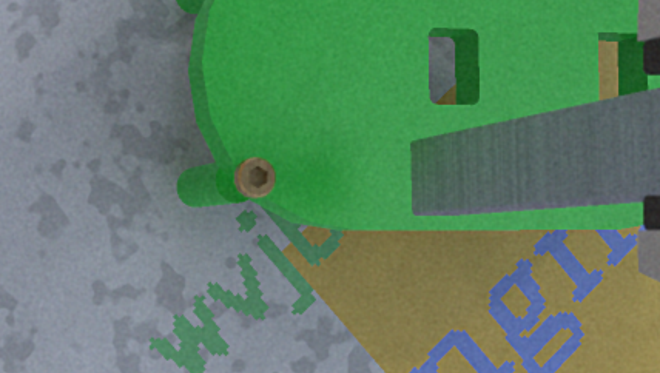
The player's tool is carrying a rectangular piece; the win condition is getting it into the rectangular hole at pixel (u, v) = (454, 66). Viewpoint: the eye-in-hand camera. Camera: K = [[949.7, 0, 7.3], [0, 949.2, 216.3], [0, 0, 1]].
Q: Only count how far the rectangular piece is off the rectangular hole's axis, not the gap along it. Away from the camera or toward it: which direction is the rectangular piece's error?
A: Toward the camera.
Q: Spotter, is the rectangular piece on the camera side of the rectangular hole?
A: Yes
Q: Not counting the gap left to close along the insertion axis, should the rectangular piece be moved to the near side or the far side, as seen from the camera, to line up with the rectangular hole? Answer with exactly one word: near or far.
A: far
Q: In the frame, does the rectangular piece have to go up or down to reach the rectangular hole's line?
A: It has to go up in the frame.
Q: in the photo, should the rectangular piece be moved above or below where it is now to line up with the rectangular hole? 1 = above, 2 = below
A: 1
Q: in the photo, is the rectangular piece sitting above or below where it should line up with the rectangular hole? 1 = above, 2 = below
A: 2
